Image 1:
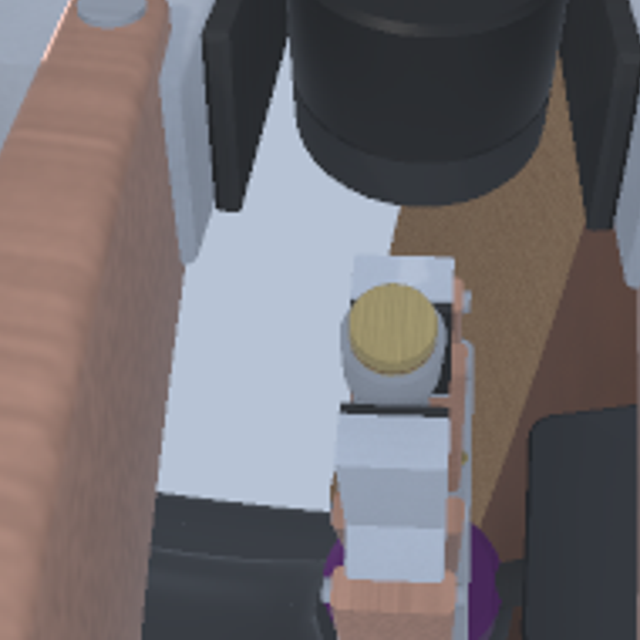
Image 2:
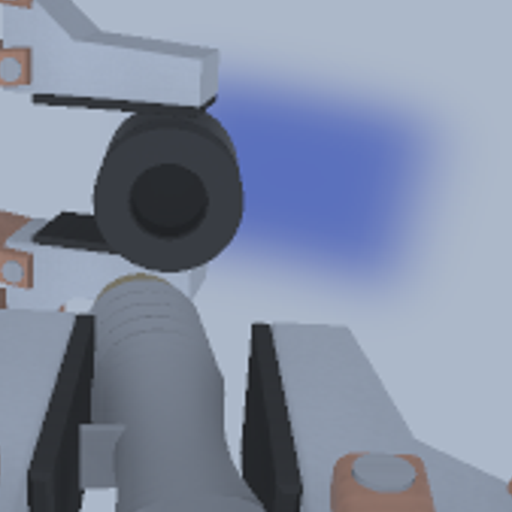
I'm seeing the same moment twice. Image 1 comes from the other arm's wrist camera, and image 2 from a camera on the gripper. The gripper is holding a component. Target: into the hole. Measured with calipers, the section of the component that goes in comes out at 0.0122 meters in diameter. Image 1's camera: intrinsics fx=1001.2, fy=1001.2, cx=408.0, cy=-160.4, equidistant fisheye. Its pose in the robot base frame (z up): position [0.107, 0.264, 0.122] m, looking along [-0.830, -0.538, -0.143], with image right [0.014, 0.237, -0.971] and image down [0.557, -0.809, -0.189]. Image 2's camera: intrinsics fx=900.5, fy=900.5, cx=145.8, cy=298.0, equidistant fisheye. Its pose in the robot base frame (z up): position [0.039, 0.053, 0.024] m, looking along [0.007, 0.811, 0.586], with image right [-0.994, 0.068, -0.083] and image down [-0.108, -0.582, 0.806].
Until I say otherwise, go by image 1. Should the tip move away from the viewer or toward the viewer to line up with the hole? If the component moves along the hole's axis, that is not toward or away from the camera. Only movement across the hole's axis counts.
Away
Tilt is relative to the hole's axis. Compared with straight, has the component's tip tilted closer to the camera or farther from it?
Closer to the camera.
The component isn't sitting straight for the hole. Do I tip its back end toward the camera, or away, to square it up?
Toward
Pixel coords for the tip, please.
(393, 322)
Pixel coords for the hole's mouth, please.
(420, 106)
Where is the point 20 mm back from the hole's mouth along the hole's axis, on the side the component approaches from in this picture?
(414, 214)
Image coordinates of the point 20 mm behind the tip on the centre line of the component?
(391, 365)
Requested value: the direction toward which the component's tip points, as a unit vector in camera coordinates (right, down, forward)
[0.02, -0.74, -0.68]
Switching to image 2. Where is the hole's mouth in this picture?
(168, 202)
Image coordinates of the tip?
(137, 314)
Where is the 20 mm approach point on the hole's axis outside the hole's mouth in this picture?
(164, 241)
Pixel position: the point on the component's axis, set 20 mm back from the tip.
(155, 392)
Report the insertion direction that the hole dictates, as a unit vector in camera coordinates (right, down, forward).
[0.05, -0.40, 0.92]
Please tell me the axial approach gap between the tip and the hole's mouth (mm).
42
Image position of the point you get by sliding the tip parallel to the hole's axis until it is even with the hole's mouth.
(152, 212)
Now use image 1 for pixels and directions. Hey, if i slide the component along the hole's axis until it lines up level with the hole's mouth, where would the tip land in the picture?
(399, 124)
